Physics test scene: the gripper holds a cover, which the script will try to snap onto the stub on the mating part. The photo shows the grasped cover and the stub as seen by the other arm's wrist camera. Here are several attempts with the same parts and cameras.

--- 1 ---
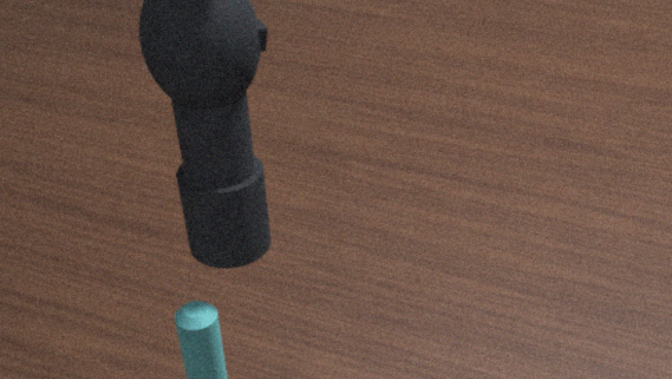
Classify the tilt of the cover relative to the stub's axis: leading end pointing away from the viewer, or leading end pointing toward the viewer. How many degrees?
1.8° toward
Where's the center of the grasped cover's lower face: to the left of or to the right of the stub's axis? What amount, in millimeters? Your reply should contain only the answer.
8.5 mm right
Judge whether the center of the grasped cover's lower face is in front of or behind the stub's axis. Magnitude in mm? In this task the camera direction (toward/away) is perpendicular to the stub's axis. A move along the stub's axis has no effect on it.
10.0 mm behind

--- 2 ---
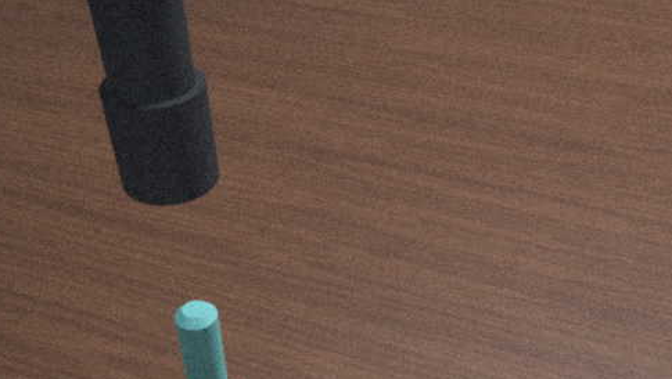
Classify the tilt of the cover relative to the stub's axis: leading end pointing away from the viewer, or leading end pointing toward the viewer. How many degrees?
0.5° away
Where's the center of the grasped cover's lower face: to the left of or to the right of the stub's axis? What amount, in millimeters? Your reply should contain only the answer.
0.1 mm left
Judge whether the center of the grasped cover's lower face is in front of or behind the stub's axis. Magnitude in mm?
0.0 mm

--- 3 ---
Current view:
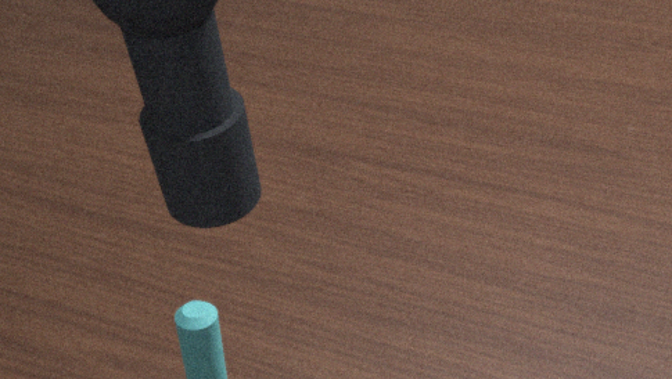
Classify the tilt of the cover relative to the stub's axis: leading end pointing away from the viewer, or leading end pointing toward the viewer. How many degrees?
5.2° away
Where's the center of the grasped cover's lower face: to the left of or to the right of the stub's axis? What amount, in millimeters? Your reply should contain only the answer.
6.3 mm right
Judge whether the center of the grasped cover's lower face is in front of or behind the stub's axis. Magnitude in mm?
2.6 mm in front

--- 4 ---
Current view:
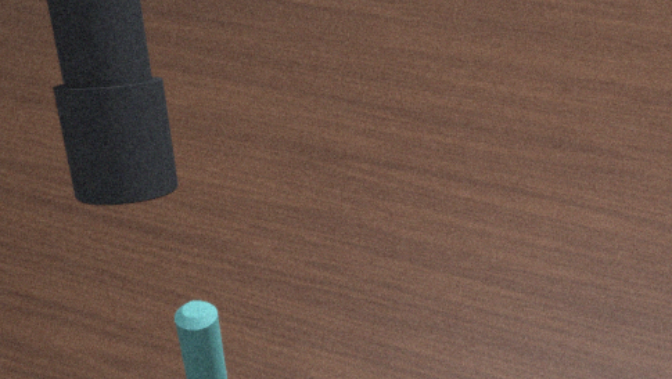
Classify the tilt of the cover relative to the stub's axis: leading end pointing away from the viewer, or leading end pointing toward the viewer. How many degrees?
18.9° toward
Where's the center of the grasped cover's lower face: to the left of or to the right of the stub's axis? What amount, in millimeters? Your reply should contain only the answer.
7.1 mm left
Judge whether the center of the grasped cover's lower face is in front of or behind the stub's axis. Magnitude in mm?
3.6 mm in front

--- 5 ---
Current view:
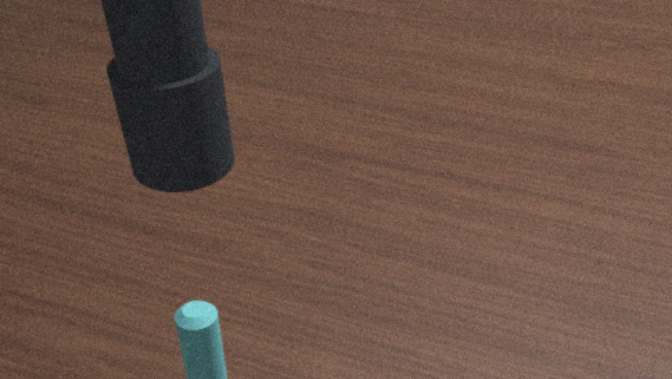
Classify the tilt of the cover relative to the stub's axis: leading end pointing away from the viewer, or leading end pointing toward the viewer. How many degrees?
1.3° away
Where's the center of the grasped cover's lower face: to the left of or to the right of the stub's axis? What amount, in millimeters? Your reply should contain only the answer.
2.3 mm right
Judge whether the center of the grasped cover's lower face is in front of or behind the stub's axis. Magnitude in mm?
4.2 mm in front

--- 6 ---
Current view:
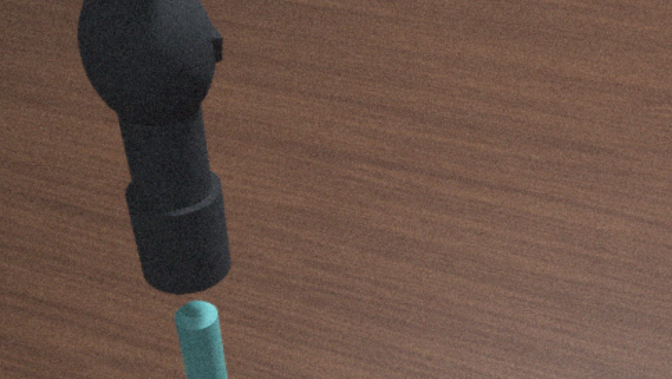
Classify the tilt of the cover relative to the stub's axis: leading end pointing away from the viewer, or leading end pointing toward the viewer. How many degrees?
0.0°
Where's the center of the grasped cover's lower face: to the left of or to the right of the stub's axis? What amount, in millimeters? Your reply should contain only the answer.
0.0 mm
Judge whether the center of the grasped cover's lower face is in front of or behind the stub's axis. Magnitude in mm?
0.0 mm

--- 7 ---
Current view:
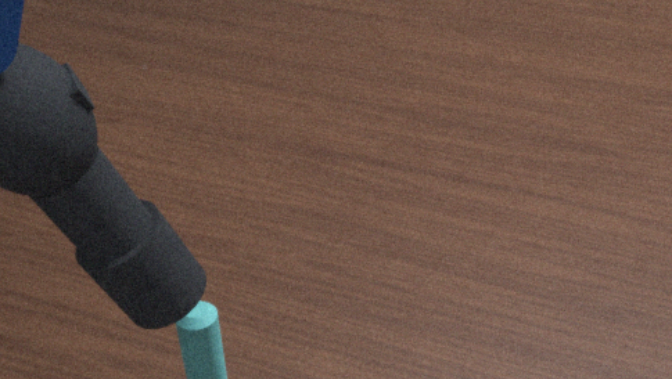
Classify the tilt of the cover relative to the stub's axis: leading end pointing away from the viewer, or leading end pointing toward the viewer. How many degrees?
2.6° away
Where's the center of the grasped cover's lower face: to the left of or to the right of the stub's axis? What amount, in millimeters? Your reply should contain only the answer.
4.2 mm left
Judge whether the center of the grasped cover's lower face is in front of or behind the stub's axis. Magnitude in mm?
1.7 mm in front

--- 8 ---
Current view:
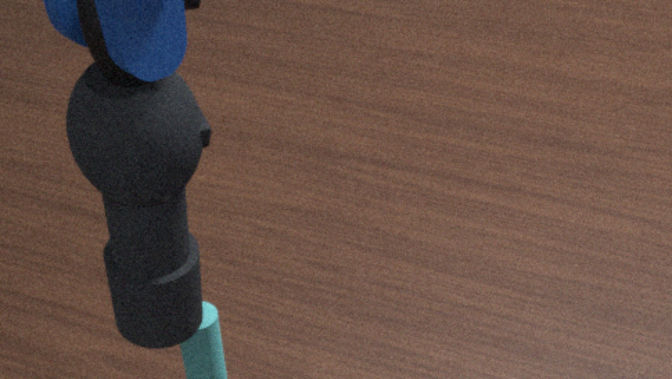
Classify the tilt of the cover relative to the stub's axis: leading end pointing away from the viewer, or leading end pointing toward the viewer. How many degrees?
6.7° away
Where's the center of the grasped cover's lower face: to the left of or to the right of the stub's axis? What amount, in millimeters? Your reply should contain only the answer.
6.5 mm left
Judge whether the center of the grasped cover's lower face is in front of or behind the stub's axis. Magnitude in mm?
1.7 mm in front
